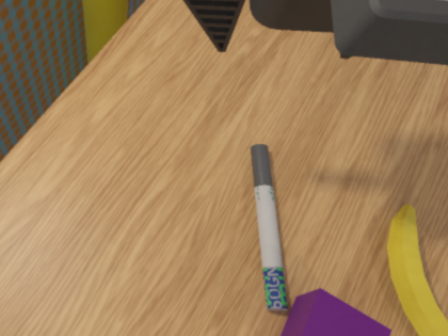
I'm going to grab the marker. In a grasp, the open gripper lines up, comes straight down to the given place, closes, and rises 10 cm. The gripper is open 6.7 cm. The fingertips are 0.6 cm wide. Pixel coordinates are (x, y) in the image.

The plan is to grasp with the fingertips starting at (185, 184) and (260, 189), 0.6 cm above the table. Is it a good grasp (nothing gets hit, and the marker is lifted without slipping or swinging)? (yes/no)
no
